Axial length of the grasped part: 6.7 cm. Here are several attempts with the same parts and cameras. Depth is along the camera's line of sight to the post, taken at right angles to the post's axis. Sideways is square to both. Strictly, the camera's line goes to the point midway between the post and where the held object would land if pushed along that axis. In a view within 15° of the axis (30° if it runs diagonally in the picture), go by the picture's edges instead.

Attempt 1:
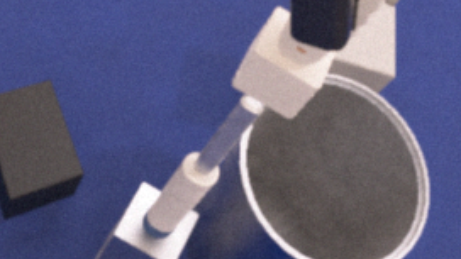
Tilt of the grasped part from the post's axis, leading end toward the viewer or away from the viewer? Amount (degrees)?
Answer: 0 degrees
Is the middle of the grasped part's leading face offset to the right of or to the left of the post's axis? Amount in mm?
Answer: 0 mm
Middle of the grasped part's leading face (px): [271, 80]
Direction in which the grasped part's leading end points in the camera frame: [-0.35, 0.57, 0.74]

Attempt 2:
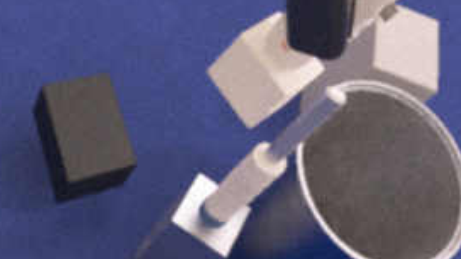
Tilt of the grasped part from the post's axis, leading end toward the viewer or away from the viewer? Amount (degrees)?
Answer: Toward, 7 degrees
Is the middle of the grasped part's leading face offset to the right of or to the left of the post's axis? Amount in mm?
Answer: Left, 15 mm
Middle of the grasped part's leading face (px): [246, 87]
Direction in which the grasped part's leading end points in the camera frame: [-0.50, 0.58, 0.65]

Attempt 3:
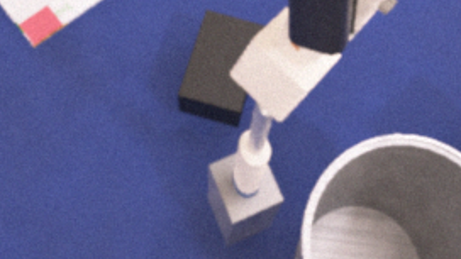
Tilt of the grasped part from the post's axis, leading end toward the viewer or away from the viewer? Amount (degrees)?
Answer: Toward, 12 degrees
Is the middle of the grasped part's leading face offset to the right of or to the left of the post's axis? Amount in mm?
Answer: 0 mm
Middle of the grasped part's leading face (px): [271, 80]
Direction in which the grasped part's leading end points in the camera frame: [-0.35, 0.57, 0.74]

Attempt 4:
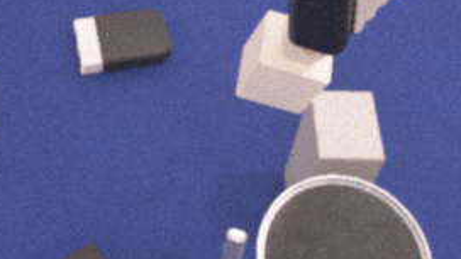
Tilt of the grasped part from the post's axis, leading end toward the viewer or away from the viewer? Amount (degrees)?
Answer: Away, 5 degrees
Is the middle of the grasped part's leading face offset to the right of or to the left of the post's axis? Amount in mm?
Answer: Left, 1 mm
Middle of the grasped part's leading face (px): [271, 79]
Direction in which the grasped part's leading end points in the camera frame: [-0.35, 0.57, 0.74]

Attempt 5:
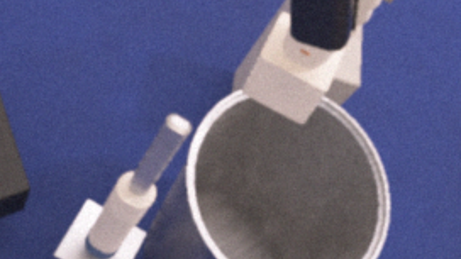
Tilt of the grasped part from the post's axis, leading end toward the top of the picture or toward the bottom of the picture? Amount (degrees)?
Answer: Down, 2 degrees
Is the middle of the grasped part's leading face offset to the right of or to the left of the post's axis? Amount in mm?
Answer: Right, 19 mm
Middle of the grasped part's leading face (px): [282, 86]
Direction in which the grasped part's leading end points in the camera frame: [-0.28, 0.61, 0.74]

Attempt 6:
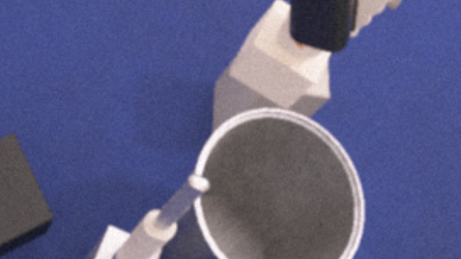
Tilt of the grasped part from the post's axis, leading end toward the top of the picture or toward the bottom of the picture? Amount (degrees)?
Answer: Up, 2 degrees
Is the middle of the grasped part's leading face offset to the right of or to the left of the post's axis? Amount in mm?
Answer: Left, 1 mm
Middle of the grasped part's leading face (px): [268, 69]
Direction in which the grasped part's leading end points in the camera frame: [-0.37, 0.52, 0.77]

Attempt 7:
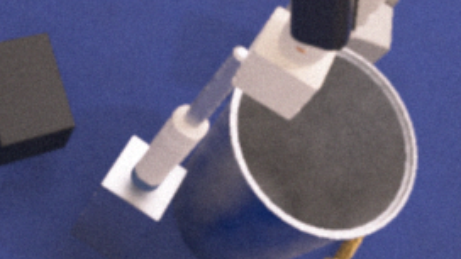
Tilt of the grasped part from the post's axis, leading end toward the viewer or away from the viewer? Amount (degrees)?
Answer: Toward, 1 degree
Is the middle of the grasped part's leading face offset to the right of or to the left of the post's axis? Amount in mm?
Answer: Right, 8 mm
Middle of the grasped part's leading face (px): [271, 80]
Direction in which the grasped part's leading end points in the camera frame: [-0.35, 0.57, 0.74]

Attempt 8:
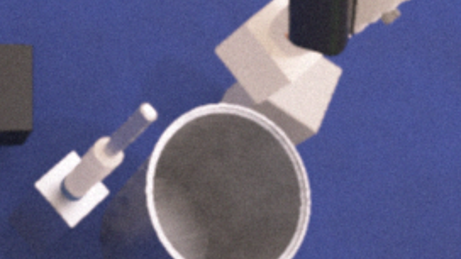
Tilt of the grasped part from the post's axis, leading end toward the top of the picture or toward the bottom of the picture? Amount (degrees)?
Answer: Up, 2 degrees
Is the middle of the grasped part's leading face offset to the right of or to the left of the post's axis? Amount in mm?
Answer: Right, 4 mm
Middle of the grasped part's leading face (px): [254, 61]
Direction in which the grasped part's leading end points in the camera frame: [-0.47, 0.45, 0.76]
